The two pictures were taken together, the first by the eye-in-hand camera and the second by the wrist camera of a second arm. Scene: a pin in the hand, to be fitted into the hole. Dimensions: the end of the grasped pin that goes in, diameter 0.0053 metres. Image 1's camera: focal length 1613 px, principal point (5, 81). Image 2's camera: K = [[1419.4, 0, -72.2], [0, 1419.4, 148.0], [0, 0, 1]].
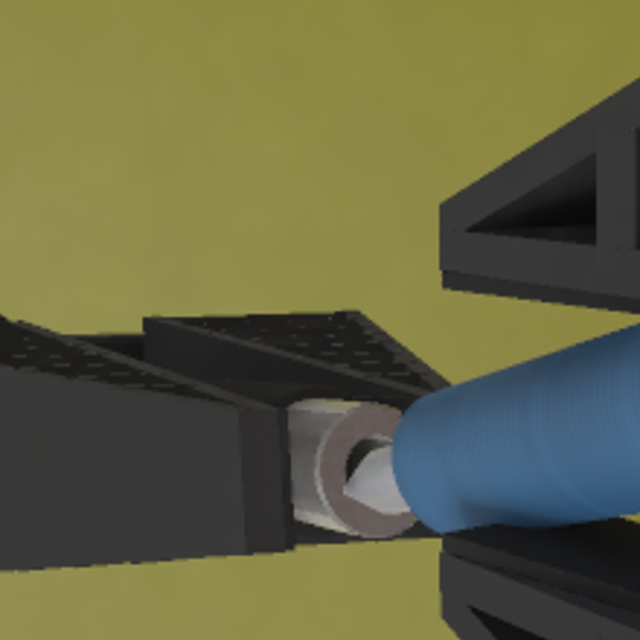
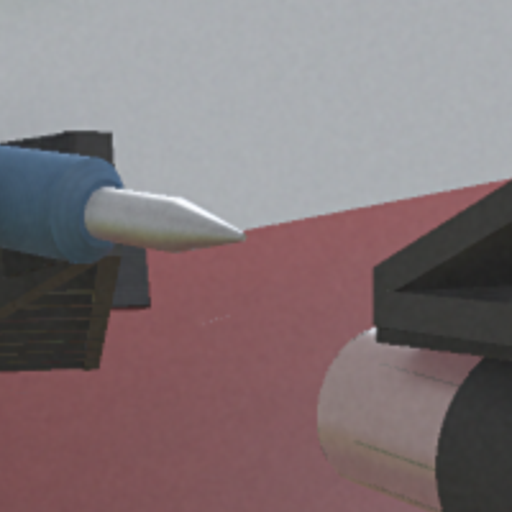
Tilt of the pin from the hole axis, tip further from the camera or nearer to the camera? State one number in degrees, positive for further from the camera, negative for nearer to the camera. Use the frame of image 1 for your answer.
3

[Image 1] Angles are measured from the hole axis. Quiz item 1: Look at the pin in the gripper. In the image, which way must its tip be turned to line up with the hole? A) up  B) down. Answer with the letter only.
A

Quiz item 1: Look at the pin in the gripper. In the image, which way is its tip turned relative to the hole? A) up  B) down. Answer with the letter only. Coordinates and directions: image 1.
B

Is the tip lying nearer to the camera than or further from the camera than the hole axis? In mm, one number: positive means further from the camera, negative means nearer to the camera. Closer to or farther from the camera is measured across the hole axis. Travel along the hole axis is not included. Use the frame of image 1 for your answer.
-11

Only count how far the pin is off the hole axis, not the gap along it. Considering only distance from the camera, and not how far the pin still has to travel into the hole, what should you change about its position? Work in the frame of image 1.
Move it farther from the camera

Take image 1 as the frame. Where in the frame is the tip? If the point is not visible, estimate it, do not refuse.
(346, 490)

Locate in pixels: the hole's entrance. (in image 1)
(377, 470)

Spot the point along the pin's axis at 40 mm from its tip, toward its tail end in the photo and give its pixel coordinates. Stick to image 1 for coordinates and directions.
(613, 426)

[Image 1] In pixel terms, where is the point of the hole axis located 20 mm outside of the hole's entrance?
(486, 489)

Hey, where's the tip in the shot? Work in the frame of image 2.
(243, 237)

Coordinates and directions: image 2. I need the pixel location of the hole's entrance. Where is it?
(373, 404)

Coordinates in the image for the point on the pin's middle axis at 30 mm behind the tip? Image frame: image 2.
(22, 199)

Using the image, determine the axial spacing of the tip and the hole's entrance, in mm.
17 mm

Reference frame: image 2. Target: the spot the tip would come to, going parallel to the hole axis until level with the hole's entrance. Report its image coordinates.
(380, 264)

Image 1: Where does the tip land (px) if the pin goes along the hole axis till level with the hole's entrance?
(268, 475)
